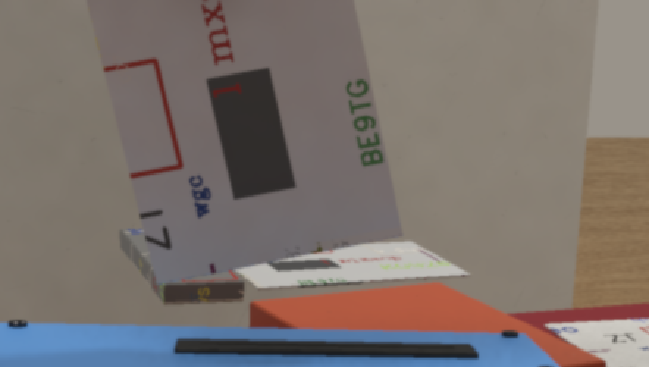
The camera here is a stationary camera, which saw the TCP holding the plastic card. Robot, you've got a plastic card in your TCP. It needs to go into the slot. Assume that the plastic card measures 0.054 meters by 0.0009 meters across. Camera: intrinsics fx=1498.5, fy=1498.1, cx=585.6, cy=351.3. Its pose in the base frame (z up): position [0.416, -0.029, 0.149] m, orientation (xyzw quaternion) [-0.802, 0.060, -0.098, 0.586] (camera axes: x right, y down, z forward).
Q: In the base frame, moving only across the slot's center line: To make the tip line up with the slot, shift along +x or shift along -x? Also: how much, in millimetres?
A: +x, 10.6 mm

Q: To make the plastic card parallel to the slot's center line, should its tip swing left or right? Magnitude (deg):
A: left, 14 degrees

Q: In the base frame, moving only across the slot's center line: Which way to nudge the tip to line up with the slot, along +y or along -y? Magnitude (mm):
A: -y, 2.6 mm

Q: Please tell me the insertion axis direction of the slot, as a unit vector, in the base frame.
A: [0.00, -0.13, -0.99]

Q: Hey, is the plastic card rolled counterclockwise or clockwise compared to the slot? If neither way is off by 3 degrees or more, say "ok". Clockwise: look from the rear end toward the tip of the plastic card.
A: clockwise

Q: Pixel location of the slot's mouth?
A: (328, 345)

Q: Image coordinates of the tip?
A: (281, 259)

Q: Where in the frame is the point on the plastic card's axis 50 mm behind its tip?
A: (228, 29)

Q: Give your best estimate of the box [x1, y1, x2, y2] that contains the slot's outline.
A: [205, 342, 448, 348]

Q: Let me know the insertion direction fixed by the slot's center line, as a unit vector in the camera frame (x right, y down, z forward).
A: [-0.06, 0.98, 0.17]

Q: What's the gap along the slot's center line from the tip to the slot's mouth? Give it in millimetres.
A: 18.4 mm

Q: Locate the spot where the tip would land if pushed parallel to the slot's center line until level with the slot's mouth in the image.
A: (279, 342)

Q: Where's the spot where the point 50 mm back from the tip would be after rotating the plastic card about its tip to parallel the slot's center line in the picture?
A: (286, 26)

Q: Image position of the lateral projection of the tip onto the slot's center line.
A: (331, 262)
